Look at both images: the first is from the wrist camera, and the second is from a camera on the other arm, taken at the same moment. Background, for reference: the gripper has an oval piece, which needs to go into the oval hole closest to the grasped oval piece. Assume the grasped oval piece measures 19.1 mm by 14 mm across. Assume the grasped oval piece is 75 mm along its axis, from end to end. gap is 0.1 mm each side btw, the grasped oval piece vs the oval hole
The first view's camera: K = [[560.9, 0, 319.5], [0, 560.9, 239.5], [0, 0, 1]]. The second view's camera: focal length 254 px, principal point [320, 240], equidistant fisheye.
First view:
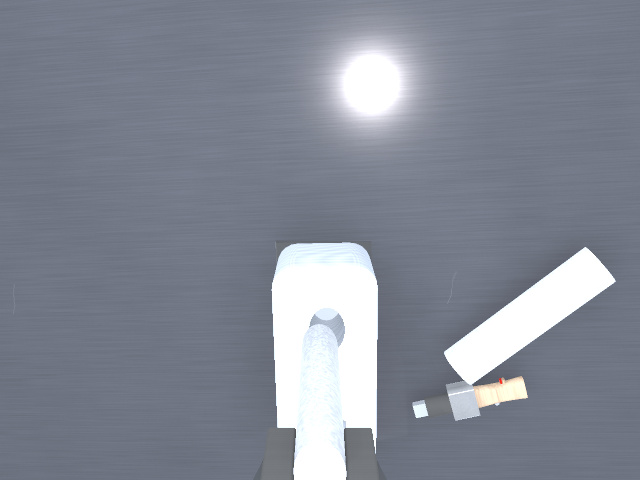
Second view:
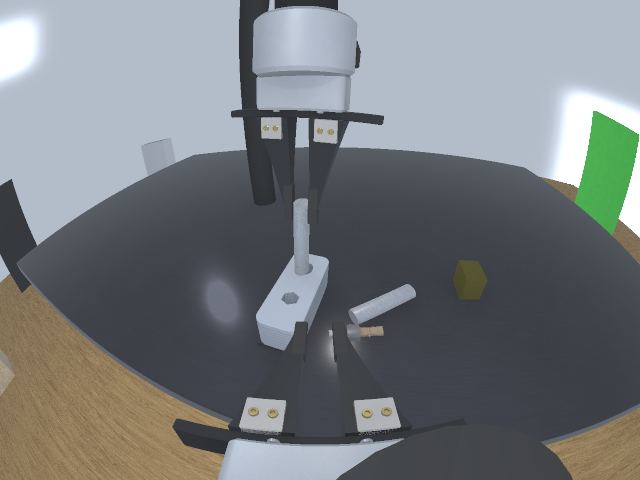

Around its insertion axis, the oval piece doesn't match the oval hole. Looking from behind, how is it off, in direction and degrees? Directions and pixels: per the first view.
Counter-clockwise by 3°
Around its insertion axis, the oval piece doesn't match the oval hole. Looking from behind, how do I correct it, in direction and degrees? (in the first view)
Clockwise by 3°
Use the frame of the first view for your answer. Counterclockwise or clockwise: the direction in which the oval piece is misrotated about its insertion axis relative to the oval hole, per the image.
counterclockwise
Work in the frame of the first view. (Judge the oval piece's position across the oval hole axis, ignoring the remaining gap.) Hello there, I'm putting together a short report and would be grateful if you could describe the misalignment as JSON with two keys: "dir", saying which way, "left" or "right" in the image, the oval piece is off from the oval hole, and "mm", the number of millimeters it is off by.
{"dir": "left", "mm": 2.8}
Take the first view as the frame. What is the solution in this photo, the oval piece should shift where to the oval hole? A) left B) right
B
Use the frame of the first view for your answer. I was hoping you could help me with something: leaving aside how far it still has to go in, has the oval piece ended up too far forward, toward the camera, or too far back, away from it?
back
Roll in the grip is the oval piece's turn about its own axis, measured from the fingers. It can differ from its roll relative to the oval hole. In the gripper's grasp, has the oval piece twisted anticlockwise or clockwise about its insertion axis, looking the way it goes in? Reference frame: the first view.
Anticlockwise
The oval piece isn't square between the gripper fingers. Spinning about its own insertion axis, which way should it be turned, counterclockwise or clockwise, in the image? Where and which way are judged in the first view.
clockwise
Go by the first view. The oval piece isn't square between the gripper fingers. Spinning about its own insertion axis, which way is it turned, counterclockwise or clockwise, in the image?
counterclockwise
